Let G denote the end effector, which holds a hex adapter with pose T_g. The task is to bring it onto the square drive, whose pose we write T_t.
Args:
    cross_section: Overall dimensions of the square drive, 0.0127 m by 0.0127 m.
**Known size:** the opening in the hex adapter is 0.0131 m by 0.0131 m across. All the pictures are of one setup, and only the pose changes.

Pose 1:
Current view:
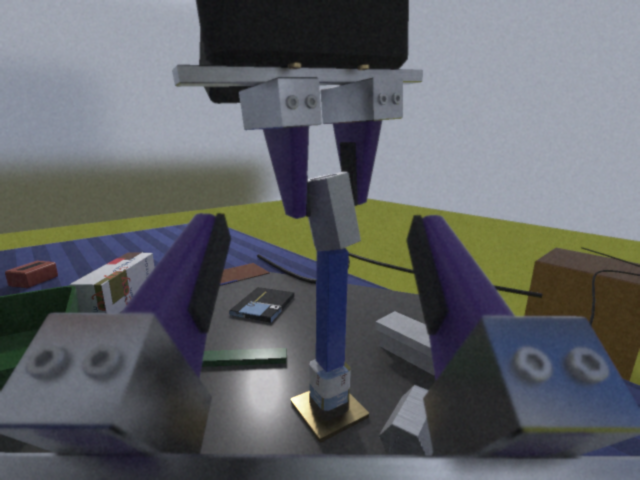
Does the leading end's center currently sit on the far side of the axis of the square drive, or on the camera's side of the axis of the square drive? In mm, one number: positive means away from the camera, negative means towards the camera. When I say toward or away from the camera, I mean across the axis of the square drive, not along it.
-4.0
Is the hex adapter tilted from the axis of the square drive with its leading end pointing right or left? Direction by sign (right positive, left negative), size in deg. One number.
+13
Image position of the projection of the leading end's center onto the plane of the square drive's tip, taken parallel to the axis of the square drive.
[336, 249]

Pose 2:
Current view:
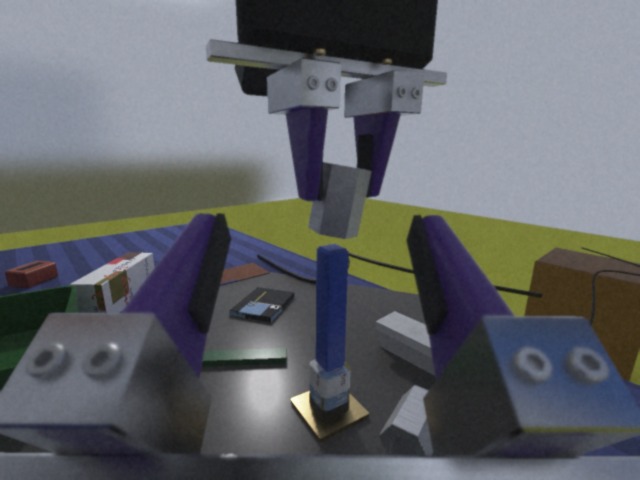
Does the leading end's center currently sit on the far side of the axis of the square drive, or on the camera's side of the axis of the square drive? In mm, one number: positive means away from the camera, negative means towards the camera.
+0.1
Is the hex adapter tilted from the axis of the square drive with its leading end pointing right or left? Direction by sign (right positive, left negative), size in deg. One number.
-10
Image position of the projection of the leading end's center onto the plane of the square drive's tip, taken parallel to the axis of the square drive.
[332, 247]

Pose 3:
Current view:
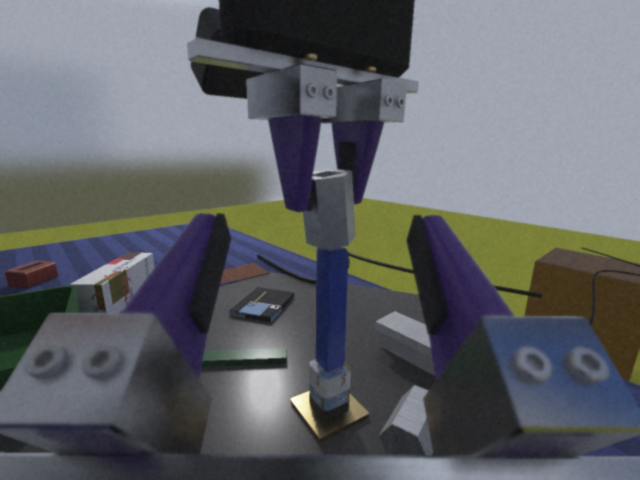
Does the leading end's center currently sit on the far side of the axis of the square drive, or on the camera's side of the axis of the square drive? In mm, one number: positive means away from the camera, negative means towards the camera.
-2.3
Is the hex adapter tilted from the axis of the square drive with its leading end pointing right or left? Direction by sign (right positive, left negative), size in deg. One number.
+6
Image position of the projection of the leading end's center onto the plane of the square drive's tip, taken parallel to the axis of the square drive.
[331, 248]

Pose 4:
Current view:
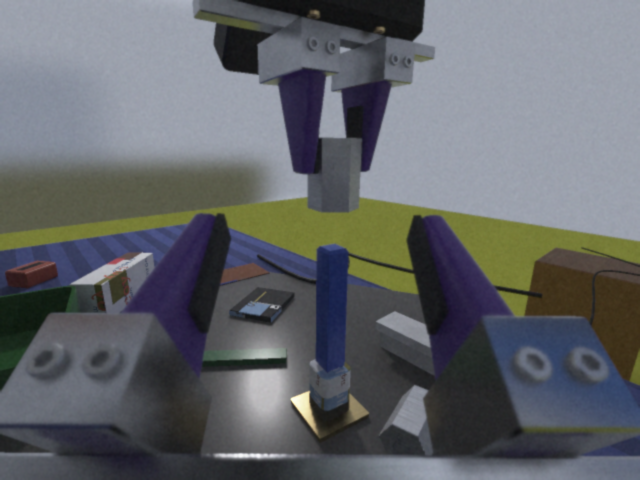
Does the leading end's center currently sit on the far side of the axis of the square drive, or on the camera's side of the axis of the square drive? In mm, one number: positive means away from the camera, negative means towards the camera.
0.0
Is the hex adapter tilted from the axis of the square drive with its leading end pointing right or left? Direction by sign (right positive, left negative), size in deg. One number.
0
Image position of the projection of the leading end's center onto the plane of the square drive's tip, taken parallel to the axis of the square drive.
[332, 247]

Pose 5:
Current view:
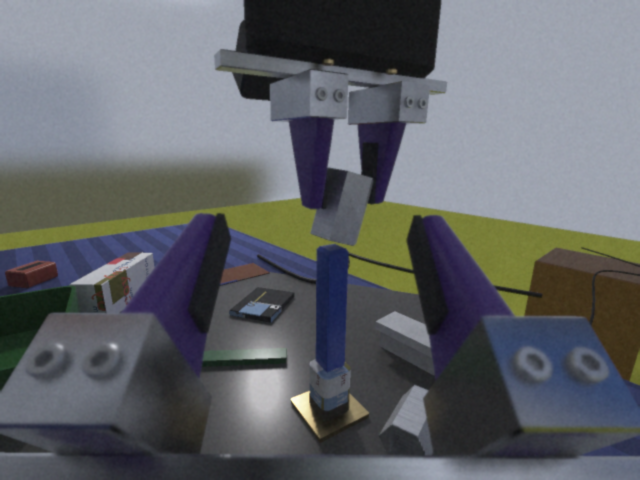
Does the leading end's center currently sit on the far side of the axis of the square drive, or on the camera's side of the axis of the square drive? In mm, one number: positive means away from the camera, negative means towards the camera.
-1.6
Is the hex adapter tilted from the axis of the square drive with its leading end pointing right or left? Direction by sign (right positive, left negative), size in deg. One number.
-14
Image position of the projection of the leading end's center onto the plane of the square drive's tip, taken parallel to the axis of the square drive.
[333, 248]

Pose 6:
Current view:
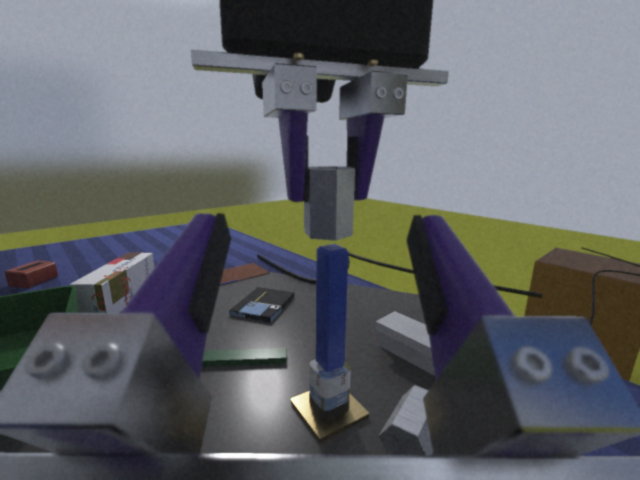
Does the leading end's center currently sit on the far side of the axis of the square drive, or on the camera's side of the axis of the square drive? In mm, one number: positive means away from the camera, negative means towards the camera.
+1.7
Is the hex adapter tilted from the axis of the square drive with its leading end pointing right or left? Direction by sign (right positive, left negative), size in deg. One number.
0
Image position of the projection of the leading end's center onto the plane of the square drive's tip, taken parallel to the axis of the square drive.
[327, 246]

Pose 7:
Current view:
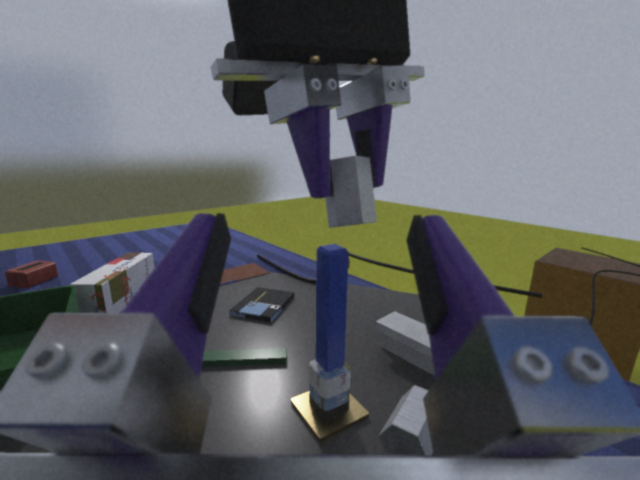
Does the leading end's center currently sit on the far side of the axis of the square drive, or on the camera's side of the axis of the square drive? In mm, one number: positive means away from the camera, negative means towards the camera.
+7.8
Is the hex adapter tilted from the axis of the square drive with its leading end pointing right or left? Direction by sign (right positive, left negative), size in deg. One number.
+9
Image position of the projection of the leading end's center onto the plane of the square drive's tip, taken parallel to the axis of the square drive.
[351, 243]

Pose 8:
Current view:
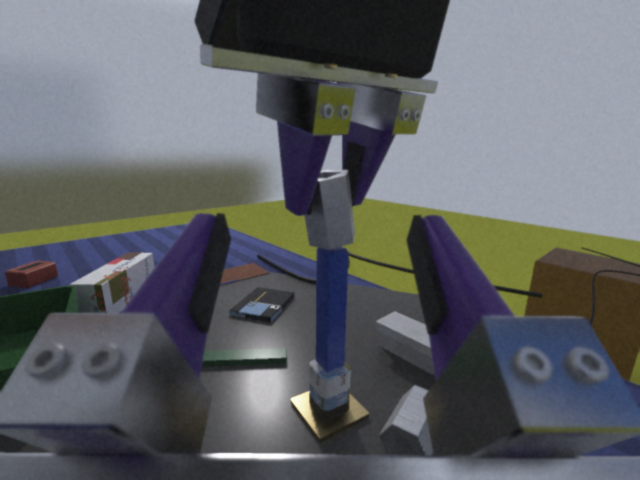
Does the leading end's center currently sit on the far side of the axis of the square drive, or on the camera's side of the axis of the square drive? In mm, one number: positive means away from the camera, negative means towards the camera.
+0.1
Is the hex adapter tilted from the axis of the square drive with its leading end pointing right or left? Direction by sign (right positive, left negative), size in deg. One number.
+9
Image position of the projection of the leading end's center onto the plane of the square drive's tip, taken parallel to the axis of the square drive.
[332, 247]
